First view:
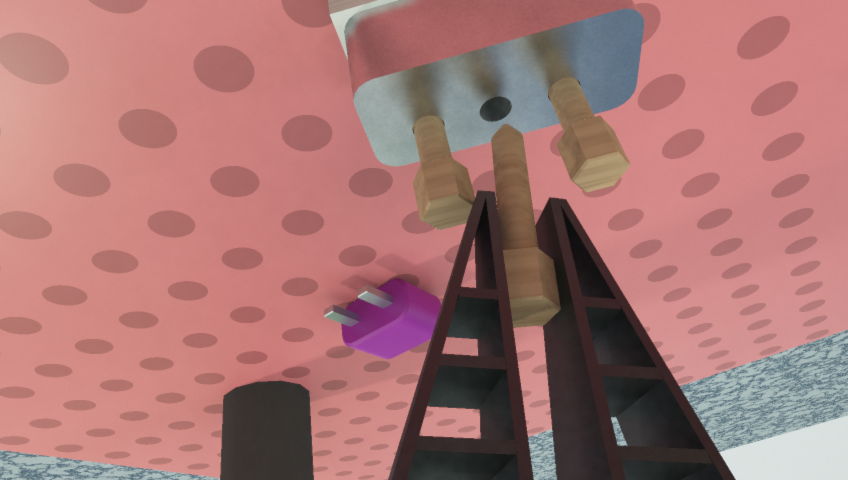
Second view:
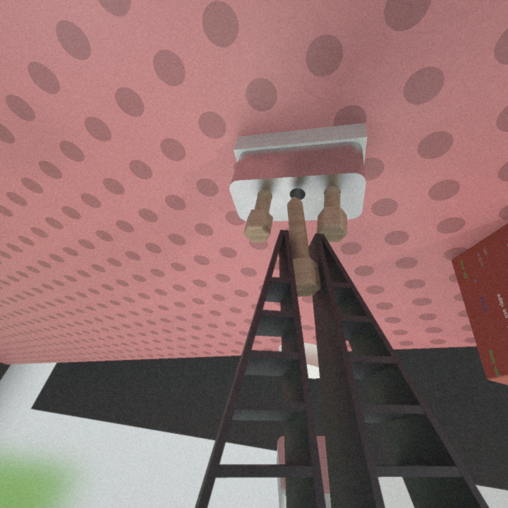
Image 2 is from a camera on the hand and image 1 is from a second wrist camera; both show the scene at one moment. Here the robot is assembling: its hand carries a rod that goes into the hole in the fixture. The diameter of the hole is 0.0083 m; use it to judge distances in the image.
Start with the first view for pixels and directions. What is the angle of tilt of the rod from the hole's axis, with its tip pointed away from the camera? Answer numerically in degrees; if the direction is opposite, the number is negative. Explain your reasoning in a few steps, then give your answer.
If it were straight, the rod would be seen about 47° from end-on
It's seen about 44° from end-on
Its back end leans 47 - 44 = 3° towards the camera, so its tip points away from the camera
So: 3
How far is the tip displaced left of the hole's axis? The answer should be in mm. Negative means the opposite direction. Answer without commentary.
-0.9
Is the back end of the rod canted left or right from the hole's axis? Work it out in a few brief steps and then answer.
Tip at (505, 126)
50 mm back along its center line: (525, 301)
If it were straight, that would be at (565, 300)
The difference has a component of 37.7 px left
At about 5.06 px/mm, that's 37.7 / 5.06 = 7.5 mm
Its back end leans asin(7.5 / 50) = 9° that way, so its tip points right
So: left
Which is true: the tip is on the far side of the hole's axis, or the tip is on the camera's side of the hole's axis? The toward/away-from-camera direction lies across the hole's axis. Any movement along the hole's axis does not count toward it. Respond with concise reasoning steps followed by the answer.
The first view: tip at (505, 126), hole at (495, 109)
The second view: tip at (294, 198), hole at (297, 194)
Let g be the gap along the axis, d the offset away from the first view's camera, and s the offset to the right in the first view
s ≈ 0.9 mm
In the first view it looks 4.9 mm out along the axis: 0.71 g + 0.71 d = 4.9
In the second view it looks 2.1 mm out along the axis: 0.66 g - 0.72 d + 0.23 s = 2.1
Solving: g = 5.0 mm, d = 1.9 mm
So: far side
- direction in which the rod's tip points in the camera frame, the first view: [0.00, -0.81, 0.58]
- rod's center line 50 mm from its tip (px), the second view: (303, 284)
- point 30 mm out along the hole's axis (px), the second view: (292, 237)
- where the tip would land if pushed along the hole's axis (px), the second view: (294, 191)
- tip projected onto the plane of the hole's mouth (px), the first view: (501, 113)
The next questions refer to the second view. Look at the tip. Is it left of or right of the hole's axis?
left
